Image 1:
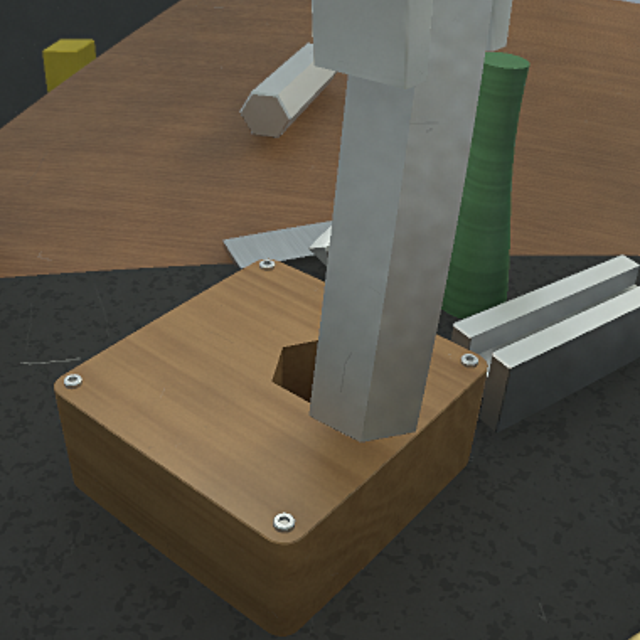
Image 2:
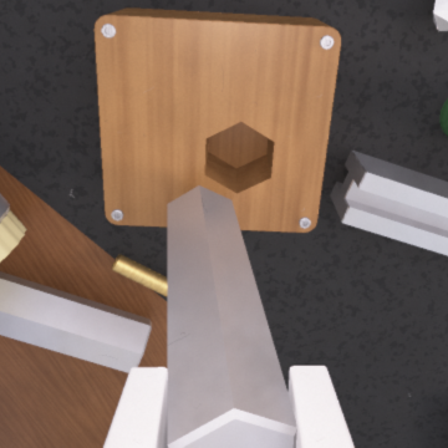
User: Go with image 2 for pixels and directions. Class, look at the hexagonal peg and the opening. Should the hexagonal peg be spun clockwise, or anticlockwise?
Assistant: clockwise

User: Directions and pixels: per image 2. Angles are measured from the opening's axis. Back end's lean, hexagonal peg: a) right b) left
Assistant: a

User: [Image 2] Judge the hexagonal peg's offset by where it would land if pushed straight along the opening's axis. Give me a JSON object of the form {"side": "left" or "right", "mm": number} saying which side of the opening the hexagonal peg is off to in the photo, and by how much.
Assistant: {"side": "left", "mm": 14.3}

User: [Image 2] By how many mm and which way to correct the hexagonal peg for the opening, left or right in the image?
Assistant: 14.3 mm right

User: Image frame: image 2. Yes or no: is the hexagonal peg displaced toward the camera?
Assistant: No
